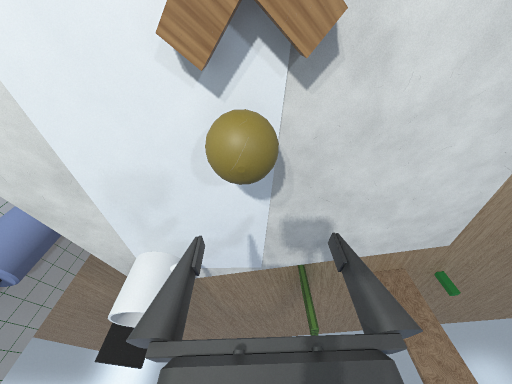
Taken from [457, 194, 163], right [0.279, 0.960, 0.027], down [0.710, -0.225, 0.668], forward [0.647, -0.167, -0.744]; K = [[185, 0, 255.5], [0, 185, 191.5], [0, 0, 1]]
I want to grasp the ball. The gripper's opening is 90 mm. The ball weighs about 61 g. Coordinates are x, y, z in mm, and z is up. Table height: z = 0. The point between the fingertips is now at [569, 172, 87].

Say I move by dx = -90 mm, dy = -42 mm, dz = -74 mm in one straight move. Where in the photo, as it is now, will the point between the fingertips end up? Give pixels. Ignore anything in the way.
[176, 96]

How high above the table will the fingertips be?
13 mm

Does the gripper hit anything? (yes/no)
yes

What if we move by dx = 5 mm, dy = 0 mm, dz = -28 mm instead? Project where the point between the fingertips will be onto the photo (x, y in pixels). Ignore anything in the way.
[266, 213]

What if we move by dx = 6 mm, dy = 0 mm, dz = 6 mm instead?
[269, 251]

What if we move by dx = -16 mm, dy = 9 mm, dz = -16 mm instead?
[271, 205]

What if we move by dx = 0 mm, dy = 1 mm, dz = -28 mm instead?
[265, 209]
